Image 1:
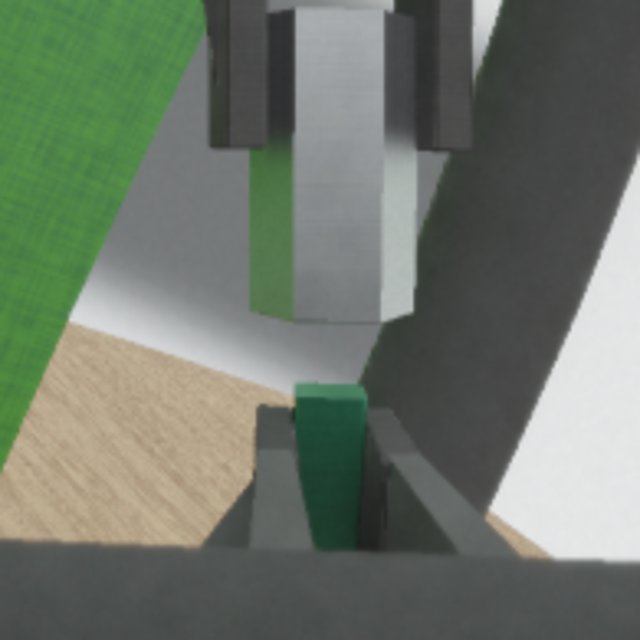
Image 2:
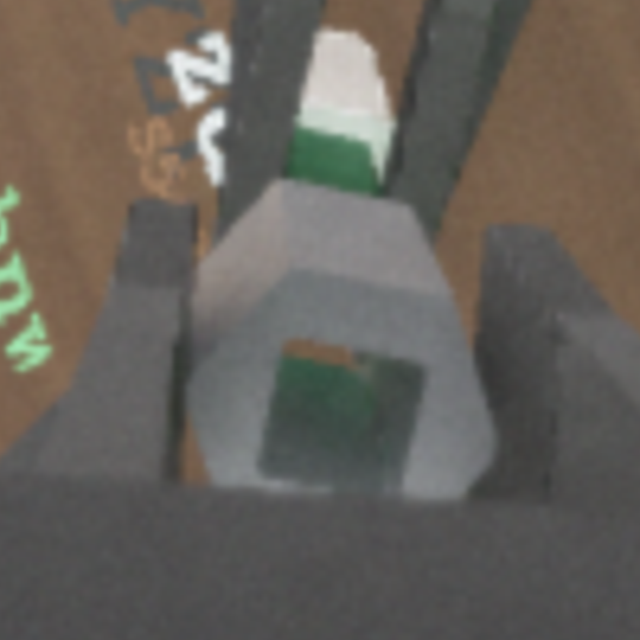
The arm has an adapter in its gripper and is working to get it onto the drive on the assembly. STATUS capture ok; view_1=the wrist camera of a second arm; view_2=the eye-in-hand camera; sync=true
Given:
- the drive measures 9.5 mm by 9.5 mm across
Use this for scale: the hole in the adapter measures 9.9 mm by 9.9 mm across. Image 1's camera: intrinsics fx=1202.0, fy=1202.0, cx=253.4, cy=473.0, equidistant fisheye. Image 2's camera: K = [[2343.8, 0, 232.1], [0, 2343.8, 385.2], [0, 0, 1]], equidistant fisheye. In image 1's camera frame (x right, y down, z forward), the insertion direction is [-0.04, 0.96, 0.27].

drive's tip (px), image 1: (330, 390)
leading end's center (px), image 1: (331, 312)
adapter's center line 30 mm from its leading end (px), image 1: (333, 88)
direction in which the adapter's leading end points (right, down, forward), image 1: [0.00, 0.96, 0.27]
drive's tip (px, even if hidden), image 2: (323, 255)
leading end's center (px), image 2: (319, 302)
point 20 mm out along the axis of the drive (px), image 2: (324, 298)
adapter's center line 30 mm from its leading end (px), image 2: (335, 386)
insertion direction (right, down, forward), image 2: [0.03, -0.23, 0.97]
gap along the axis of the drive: 10.3 mm
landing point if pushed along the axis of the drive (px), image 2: (319, 279)
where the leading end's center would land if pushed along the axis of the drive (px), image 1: (328, 387)

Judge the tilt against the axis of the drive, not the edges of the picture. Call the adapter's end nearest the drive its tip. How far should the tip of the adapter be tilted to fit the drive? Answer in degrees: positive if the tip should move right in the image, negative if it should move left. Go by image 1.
-2°

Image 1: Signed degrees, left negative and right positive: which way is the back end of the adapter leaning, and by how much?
-2°

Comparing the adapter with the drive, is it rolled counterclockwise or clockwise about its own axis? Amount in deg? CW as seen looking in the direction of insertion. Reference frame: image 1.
counterclockwise, 1°

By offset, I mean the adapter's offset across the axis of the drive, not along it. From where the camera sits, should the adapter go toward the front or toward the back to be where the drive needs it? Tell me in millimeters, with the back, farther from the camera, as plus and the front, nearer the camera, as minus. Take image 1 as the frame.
-2.2 mm

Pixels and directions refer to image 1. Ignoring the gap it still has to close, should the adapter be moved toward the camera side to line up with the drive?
Yes

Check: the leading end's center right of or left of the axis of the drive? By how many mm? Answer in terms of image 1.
left, 0.3 mm
